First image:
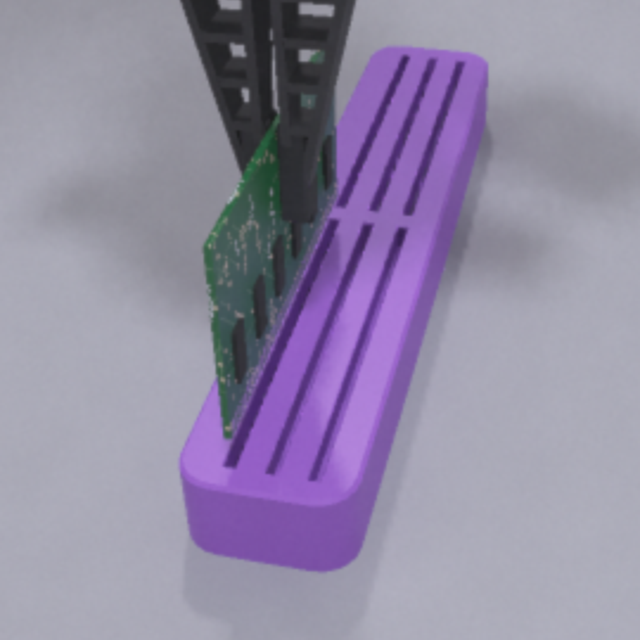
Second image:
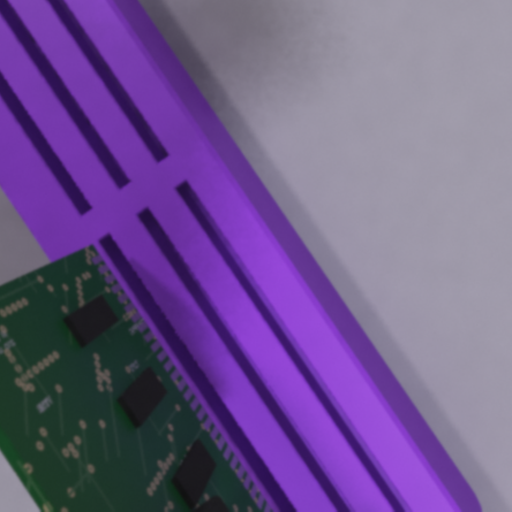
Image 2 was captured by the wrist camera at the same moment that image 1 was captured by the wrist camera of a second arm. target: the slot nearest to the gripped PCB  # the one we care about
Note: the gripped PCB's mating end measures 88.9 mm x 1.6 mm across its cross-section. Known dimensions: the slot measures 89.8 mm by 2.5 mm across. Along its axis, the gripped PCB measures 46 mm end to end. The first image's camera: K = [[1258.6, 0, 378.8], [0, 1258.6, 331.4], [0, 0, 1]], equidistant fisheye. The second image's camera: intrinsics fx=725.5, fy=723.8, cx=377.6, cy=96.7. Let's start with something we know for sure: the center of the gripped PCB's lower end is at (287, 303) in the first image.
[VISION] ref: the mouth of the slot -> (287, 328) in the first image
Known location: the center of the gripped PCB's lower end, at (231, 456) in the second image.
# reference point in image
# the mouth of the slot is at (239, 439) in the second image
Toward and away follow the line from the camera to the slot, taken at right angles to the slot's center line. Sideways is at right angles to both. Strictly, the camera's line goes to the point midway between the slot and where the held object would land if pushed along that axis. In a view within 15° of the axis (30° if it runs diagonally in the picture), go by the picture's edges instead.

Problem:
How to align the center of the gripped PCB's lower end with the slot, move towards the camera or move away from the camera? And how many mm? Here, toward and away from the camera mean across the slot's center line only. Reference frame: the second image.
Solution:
0.1 mm away

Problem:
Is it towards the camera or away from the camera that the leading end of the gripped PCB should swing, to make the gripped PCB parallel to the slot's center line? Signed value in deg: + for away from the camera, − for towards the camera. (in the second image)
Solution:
0.1
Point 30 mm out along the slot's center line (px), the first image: (281, 215)
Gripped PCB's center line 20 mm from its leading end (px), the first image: (282, 227)
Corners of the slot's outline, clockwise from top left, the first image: (328, 221), (338, 222), (237, 463), (224, 461)
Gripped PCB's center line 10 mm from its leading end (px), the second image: (218, 486)
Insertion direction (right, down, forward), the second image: [0.02, 0.02, 1.00]
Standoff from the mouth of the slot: 6.9 mm
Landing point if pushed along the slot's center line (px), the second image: (239, 439)
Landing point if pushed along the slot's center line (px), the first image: (288, 328)
